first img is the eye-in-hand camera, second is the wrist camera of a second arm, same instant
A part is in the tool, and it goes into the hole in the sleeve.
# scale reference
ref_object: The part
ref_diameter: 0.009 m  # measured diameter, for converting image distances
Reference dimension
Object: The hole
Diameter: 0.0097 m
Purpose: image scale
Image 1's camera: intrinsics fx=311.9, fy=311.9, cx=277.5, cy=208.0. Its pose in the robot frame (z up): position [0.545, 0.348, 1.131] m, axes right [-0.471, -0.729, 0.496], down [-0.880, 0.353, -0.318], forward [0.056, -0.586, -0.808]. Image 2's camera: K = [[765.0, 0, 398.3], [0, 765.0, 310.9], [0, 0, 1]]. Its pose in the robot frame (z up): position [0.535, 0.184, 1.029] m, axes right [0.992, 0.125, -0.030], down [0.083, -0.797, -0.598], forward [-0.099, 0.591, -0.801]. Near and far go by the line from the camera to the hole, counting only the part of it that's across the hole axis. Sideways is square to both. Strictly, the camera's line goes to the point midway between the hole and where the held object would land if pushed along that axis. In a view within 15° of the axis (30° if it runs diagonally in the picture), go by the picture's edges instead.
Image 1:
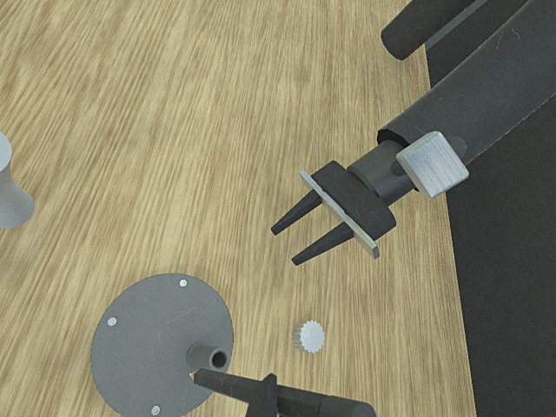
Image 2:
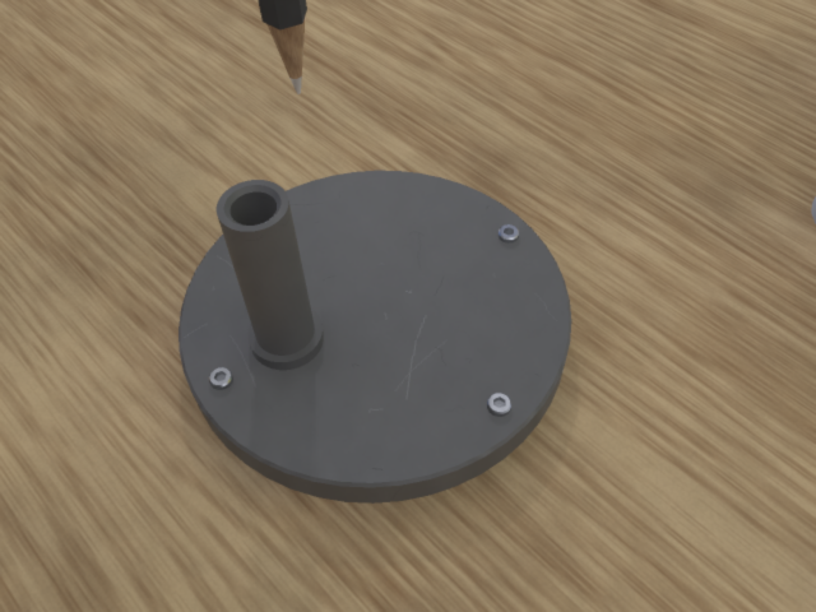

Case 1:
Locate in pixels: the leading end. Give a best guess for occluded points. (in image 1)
(190, 374)

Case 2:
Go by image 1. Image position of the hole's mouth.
(220, 359)

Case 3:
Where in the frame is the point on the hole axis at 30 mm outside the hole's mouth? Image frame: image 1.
(238, 363)

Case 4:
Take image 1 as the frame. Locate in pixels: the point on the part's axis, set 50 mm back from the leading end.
(223, 383)

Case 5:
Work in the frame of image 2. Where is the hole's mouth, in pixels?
(252, 204)

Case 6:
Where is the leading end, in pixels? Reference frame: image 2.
(298, 92)

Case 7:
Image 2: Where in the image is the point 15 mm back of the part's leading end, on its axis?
(287, 30)

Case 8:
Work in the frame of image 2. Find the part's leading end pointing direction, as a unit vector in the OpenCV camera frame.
[0.04, 0.57, 0.82]

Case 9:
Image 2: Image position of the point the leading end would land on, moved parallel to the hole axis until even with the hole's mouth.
(305, 137)

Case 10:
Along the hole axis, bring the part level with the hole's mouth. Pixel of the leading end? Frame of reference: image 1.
(185, 372)

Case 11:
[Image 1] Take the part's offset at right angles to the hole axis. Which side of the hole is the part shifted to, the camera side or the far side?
The camera side, 19.4 mm.

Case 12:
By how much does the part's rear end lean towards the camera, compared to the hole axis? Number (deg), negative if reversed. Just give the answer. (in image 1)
-1

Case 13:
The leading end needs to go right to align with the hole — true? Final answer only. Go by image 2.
No
